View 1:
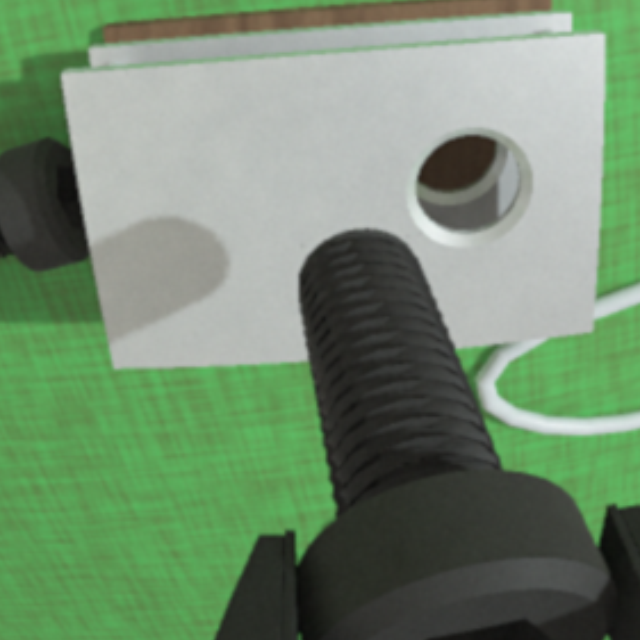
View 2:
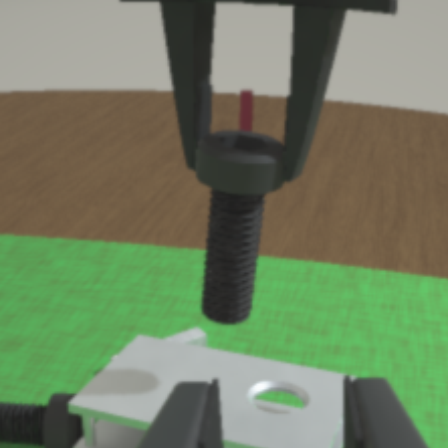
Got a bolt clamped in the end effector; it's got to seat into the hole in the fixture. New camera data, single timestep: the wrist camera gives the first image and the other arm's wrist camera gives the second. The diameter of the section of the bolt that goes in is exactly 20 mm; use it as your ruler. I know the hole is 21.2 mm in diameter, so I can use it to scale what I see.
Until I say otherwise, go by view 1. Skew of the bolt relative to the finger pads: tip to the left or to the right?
Left
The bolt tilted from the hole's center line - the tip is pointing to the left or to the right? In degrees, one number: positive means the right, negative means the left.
-4
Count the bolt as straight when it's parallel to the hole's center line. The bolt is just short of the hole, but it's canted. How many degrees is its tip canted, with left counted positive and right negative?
+4°
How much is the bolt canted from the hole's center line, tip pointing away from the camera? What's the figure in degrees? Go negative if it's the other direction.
-8
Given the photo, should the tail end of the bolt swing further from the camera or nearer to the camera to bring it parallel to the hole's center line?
Nearer
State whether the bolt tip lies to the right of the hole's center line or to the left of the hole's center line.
Left
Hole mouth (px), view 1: [470, 189]
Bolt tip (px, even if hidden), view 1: [358, 278]
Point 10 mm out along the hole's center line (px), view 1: [480, 209]
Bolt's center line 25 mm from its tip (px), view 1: [388, 382]
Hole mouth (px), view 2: [278, 396]
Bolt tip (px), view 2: [225, 312]
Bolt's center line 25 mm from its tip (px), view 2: [231, 255]
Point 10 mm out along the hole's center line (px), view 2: [280, 375]
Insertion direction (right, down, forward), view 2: [-0.05, 0.85, 0.52]
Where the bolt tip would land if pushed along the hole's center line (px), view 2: [223, 385]
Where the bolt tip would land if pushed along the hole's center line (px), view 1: [348, 198]
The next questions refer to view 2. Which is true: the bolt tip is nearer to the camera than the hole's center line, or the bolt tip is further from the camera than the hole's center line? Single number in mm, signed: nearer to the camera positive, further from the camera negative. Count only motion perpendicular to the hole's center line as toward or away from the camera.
-7
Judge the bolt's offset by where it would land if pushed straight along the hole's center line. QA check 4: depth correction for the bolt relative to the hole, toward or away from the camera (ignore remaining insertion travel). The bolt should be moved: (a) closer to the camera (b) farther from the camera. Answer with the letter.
a
